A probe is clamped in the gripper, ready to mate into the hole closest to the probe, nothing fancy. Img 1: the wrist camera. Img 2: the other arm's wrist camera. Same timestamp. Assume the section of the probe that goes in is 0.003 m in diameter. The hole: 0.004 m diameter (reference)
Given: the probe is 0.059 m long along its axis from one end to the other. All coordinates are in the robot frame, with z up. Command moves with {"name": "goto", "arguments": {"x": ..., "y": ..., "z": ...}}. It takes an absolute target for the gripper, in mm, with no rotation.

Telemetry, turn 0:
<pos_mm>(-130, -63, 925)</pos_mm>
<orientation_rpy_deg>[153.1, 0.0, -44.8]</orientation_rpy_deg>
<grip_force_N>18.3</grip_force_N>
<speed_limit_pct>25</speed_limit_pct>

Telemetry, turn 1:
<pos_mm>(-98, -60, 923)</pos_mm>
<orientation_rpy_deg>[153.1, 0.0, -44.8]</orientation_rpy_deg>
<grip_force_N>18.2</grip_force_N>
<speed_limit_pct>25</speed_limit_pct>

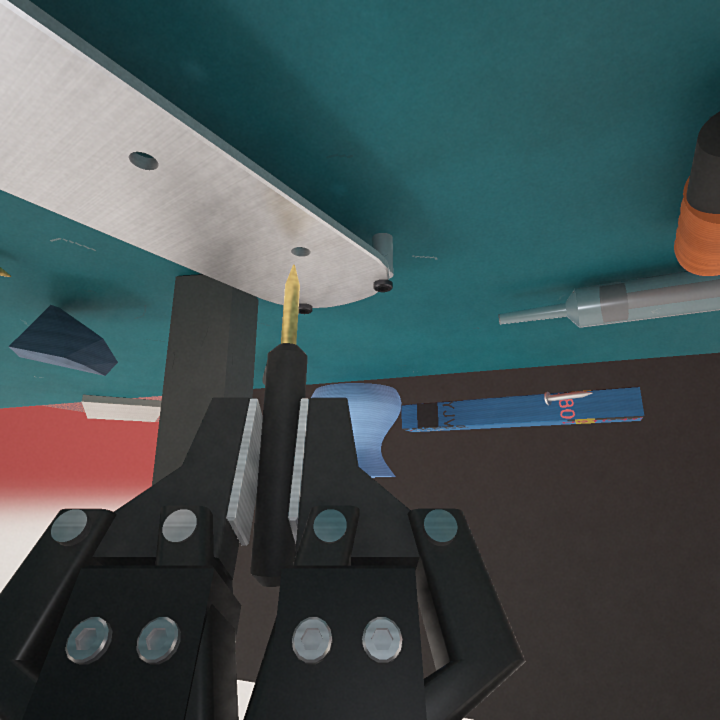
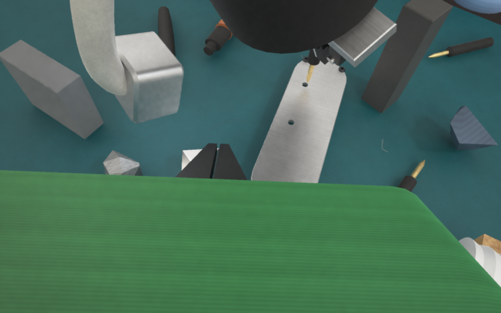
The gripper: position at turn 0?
(-130, -63, 925)

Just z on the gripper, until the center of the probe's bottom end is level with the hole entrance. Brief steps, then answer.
Now at (-98, -60, 923)
Move by (0, 0, -3)
x: -98 + 0 = -98
y: -60 + 0 = -60
z: 923 - 3 = 920
=> {"name": "goto", "arguments": {"x": -98, "y": -60, "z": 920}}

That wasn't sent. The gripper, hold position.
{"name": "goto", "arguments": {"x": -98, "y": -60, "z": 923}}

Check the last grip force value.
18.2 N
